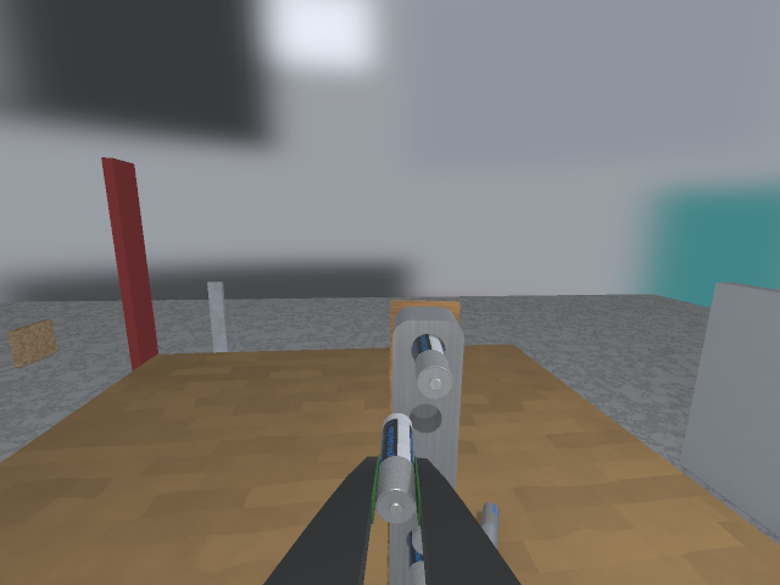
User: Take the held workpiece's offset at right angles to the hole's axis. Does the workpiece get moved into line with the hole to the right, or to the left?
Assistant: right

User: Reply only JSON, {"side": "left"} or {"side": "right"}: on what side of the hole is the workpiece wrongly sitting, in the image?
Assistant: {"side": "left"}

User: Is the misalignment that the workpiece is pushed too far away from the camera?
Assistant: No
